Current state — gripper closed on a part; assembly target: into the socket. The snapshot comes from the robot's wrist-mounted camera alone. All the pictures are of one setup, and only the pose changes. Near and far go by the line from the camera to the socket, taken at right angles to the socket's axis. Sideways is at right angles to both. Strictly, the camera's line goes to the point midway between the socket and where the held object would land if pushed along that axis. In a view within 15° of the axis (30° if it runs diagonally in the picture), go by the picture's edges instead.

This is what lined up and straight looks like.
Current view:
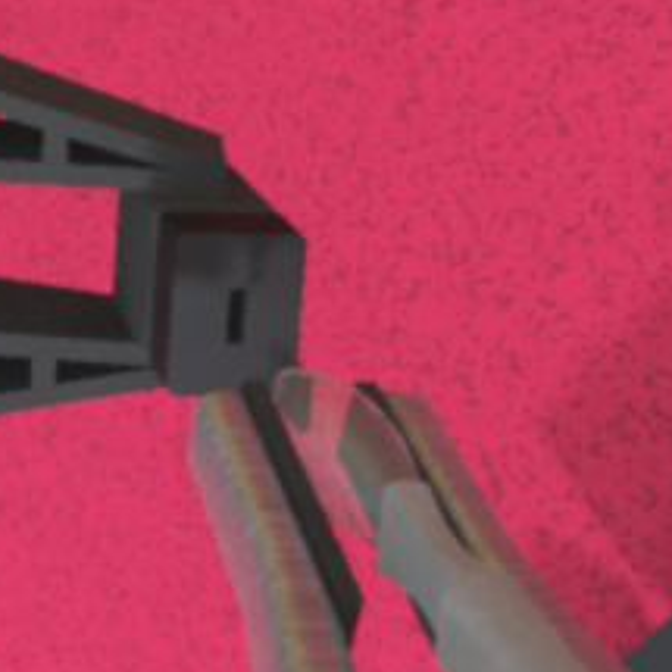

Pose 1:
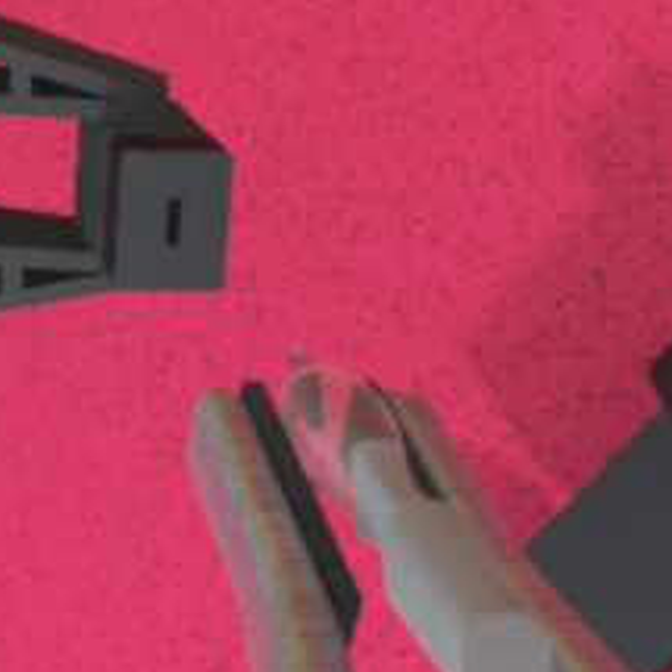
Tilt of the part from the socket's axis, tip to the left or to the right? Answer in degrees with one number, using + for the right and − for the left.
8
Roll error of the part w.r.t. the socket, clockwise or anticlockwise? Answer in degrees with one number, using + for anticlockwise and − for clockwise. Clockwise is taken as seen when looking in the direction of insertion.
5
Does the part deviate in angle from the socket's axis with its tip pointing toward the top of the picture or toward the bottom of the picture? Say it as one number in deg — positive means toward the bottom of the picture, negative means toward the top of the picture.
8
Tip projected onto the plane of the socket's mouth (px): (183,233)

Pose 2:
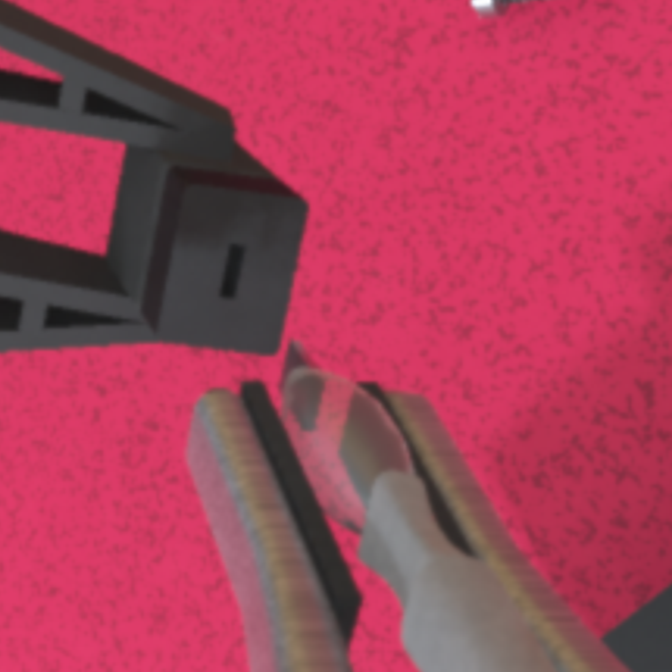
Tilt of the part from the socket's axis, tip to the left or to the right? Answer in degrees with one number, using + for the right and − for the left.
5
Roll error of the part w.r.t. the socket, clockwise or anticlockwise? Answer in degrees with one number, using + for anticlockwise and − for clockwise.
-1
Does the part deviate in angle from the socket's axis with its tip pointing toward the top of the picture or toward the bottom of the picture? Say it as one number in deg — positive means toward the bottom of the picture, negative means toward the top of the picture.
1
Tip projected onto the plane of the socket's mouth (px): (234,300)

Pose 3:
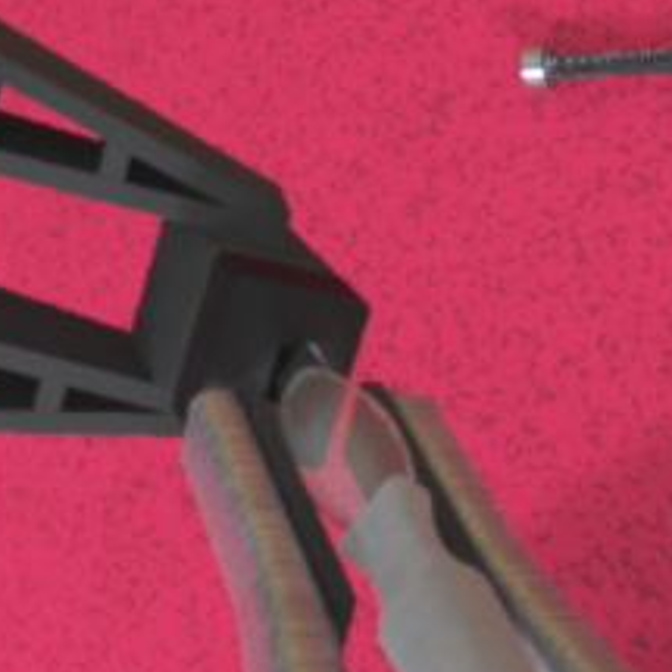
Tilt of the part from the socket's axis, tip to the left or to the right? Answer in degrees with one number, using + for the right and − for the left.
5
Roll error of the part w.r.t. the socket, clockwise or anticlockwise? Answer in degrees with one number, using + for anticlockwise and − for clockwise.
-20
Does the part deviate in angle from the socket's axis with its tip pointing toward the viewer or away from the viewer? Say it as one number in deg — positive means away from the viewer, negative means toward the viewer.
6
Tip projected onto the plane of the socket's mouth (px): (293,362)

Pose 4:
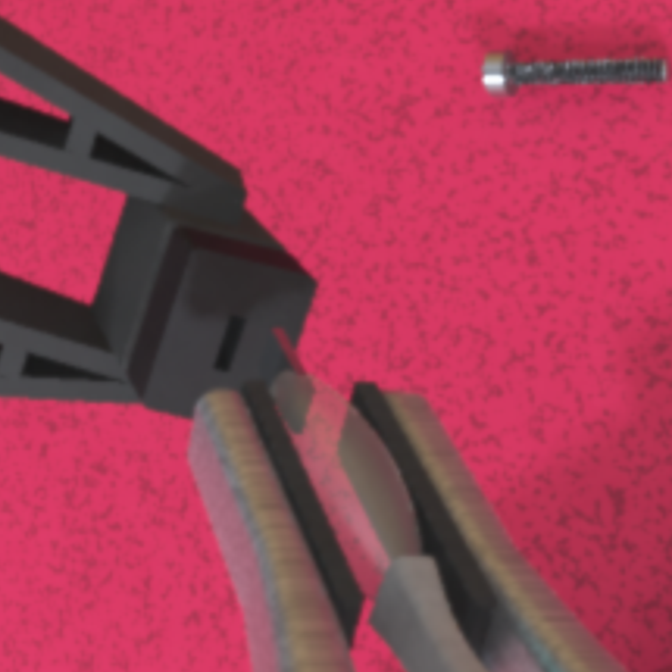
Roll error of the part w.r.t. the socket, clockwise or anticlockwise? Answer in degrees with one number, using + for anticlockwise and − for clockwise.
11
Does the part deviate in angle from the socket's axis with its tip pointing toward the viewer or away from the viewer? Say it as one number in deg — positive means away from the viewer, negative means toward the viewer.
-14
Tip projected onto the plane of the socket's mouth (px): (241,313)

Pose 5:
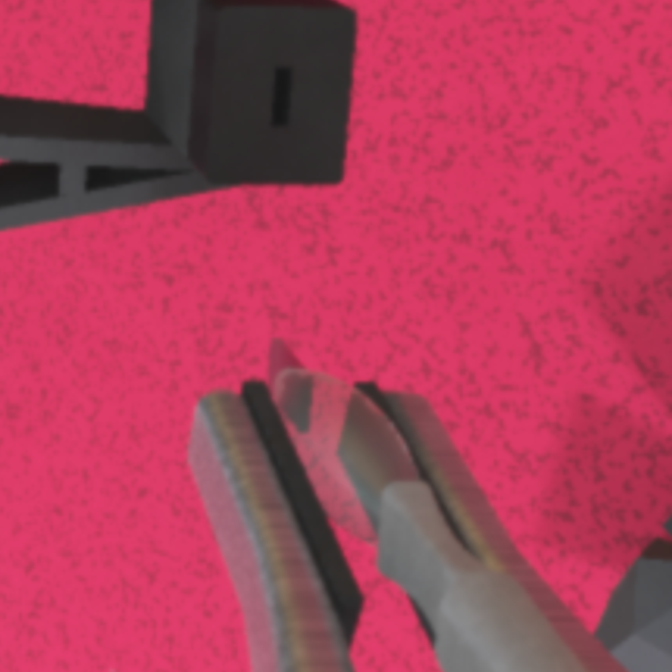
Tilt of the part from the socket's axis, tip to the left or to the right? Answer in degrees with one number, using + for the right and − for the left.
0
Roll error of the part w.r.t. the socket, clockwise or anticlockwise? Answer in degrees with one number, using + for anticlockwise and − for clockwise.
0
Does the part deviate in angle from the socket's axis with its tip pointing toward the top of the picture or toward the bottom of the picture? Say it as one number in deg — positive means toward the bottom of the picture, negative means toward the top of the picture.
0
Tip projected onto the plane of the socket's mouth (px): (254,338)

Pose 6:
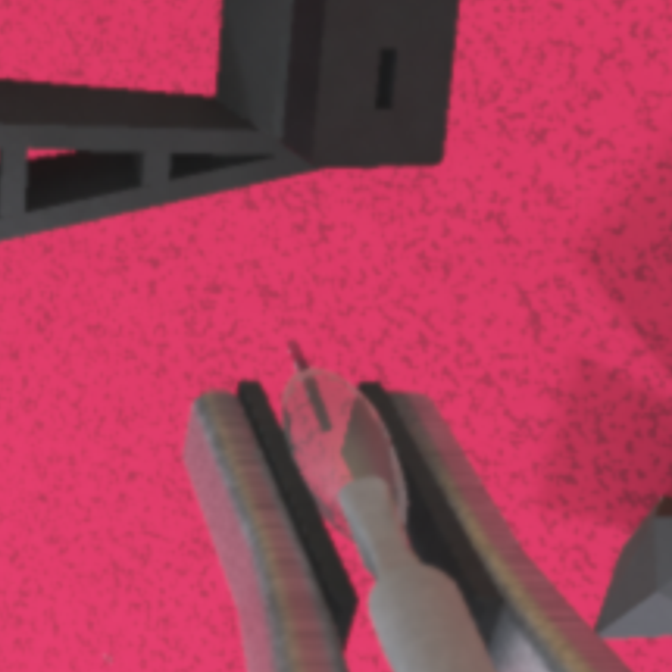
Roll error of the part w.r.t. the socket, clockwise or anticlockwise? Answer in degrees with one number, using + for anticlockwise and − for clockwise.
23
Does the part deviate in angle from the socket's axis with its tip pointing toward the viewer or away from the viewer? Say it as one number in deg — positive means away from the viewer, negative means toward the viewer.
13
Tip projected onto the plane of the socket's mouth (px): (282,347)

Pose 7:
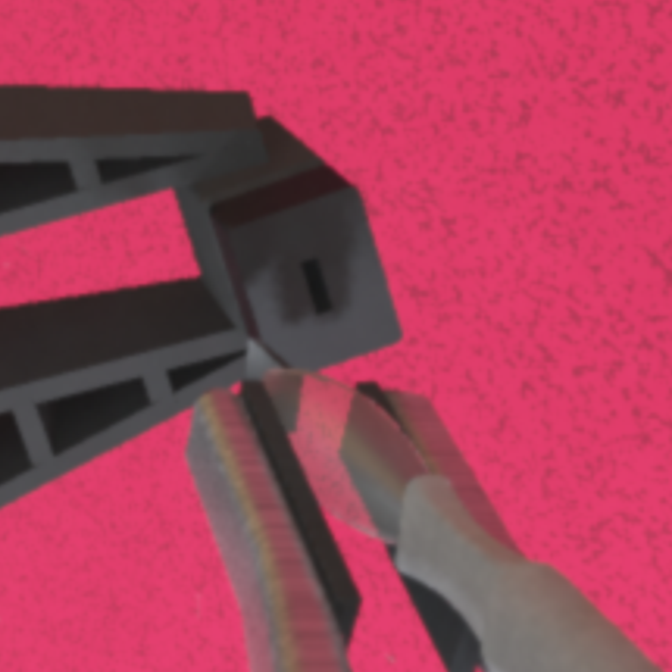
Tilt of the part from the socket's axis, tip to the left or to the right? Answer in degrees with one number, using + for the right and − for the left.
-7
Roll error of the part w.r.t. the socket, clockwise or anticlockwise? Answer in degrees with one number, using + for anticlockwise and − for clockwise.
-24
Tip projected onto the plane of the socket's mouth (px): (230,335)
